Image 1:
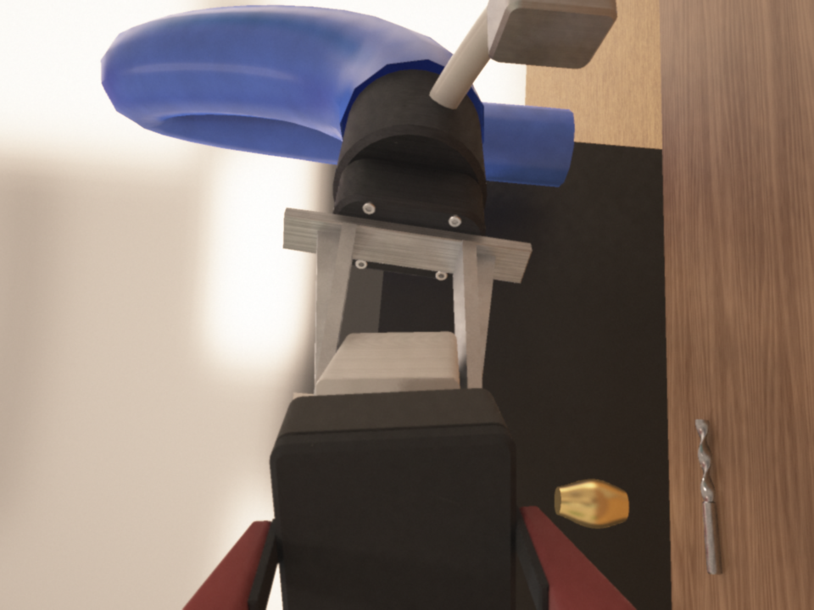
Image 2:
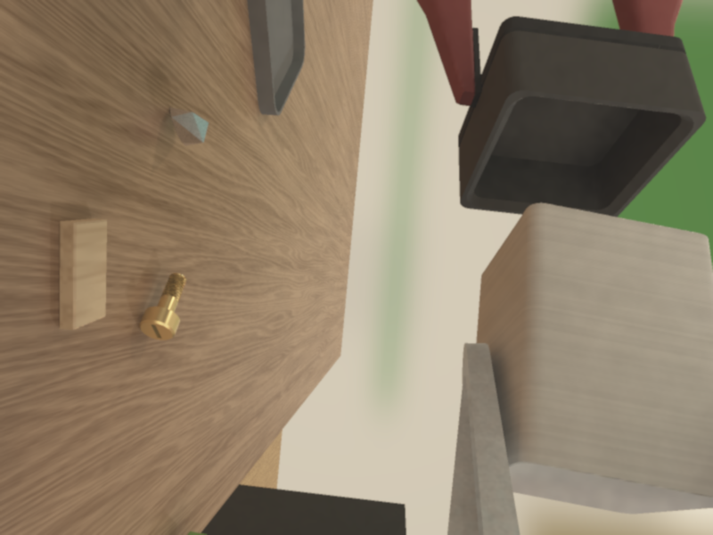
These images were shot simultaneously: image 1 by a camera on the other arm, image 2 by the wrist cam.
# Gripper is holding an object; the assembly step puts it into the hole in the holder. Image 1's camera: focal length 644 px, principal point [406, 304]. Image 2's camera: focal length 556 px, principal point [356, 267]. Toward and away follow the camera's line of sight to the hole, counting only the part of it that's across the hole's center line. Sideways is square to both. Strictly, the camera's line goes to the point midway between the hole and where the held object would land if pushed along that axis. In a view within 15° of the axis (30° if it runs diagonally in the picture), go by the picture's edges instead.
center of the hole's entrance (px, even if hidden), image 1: [394, 486]
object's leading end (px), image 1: [389, 446]
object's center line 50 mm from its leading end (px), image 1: [401, 387]
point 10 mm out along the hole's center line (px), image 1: [393, 465]
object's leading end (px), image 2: [581, 259]
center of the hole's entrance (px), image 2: [568, 166]
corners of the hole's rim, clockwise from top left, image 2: [520, 101], [690, 121], [605, 217], [471, 202]
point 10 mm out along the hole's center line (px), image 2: [572, 198]
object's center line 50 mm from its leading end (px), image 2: [584, 483]
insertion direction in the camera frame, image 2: [0.07, -0.88, 0.48]
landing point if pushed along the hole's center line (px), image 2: [568, 172]
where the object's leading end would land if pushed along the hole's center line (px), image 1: [390, 495]
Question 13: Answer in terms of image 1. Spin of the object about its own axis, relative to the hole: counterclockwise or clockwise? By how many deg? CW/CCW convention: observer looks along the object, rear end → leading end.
counterclockwise, 0.2°
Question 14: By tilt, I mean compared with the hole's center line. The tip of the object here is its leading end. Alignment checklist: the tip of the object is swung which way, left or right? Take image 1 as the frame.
left
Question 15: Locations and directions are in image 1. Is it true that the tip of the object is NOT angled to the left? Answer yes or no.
no
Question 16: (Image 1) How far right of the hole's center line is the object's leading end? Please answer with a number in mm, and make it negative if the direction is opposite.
-1.1
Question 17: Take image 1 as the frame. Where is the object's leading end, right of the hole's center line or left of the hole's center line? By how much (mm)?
left, 1.1 mm
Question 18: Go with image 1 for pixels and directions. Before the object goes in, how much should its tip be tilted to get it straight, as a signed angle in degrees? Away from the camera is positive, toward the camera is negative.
+2.1°
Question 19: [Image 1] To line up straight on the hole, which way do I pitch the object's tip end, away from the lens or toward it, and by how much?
Away from the lens, 2.1°
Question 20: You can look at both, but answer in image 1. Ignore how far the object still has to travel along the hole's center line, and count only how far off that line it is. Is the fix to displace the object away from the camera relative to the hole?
No
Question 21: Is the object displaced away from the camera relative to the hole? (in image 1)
Yes
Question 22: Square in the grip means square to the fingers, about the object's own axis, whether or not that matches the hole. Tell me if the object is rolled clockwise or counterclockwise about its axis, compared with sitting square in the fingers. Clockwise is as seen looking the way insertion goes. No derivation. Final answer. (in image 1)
clockwise
